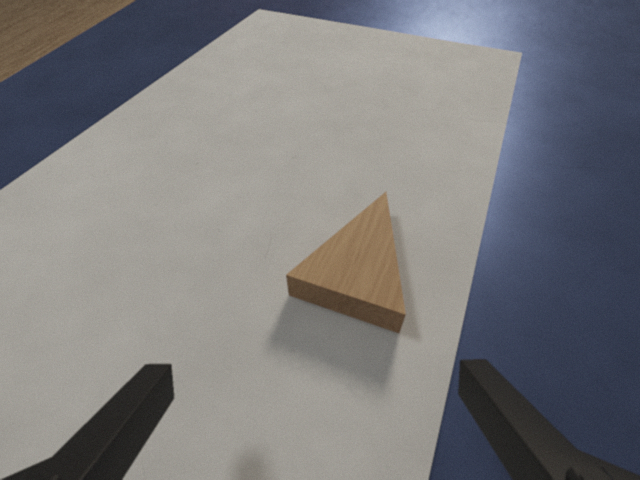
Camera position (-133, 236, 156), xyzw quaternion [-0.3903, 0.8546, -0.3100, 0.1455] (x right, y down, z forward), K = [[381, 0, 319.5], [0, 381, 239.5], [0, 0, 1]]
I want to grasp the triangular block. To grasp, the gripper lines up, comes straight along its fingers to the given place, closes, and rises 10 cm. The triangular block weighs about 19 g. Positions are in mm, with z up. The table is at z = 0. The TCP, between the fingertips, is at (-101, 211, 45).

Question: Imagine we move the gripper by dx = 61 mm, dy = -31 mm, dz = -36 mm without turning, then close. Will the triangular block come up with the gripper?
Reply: No.

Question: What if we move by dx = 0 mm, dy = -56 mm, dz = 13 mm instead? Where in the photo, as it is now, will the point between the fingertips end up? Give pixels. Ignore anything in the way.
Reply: (447, 251)

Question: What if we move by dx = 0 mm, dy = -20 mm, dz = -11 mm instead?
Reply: (361, 353)
